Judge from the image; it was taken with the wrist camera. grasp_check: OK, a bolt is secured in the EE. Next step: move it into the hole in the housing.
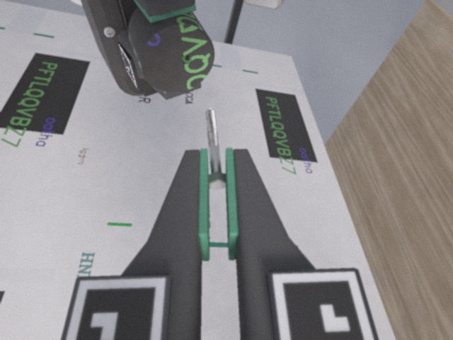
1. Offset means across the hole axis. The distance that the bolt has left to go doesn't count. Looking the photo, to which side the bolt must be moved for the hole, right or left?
Right
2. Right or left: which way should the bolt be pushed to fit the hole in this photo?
It should be pushed to the right.
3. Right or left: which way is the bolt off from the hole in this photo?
It's off to the left.
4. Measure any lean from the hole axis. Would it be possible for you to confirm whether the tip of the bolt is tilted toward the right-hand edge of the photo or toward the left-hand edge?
It is tilted toward the right-hand edge.
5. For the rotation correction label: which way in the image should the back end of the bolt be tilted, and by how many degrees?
Right, 16°
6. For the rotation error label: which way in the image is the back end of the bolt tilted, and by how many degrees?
Left, 16°
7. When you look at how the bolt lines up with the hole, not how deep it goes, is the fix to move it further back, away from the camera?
No
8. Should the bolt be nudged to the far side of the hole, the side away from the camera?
No
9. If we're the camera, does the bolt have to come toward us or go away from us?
toward us
